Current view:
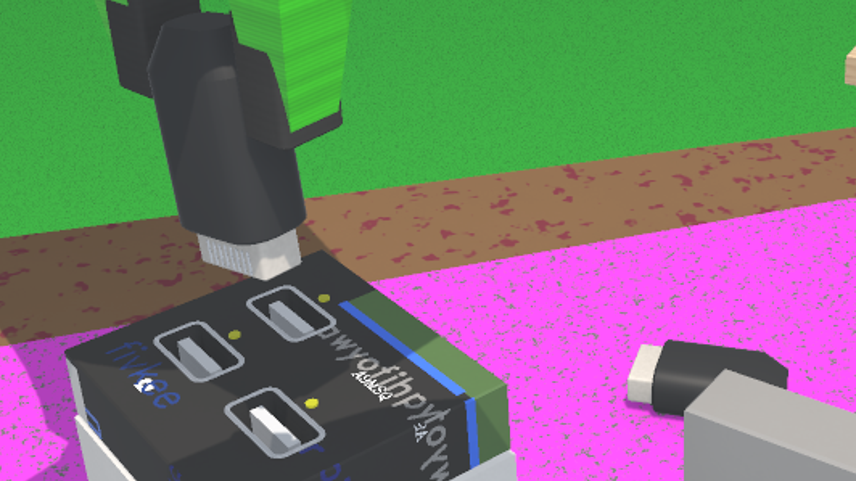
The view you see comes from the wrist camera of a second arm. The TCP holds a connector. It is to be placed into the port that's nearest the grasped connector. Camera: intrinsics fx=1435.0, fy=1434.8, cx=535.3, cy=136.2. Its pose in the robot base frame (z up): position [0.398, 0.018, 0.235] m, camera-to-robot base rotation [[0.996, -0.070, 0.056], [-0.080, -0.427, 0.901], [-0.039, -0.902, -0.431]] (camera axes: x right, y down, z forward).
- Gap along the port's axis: 28 mm
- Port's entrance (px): (274,421)
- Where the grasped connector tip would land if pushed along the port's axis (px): (274,421)

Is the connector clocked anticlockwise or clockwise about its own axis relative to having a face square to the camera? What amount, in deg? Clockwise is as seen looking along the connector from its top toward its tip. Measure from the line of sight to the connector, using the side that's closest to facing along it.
Anticlockwise, 34°
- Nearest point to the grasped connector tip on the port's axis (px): (251,262)

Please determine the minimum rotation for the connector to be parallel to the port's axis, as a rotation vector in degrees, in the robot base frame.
[7, 4, 0]
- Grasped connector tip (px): (251,262)
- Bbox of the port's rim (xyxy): [227, 388, 322, 457]

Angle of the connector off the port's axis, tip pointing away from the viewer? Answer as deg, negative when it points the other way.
-7

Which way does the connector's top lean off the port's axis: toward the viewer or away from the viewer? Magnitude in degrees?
Away, 7°

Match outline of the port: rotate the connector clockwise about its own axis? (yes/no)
Yes

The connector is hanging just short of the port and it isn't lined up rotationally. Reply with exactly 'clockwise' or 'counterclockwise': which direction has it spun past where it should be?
counterclockwise

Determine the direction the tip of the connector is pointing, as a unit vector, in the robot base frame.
[0.07, -0.11, -0.99]
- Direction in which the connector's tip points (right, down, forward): [0.12, 0.94, 0.33]
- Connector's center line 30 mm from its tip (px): (212,63)

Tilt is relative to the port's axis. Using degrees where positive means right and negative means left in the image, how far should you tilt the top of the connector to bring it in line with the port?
3°

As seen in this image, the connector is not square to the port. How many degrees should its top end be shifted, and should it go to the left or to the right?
3 degrees, to the right

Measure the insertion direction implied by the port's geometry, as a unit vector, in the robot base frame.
[0.00, 0.00, -1.00]
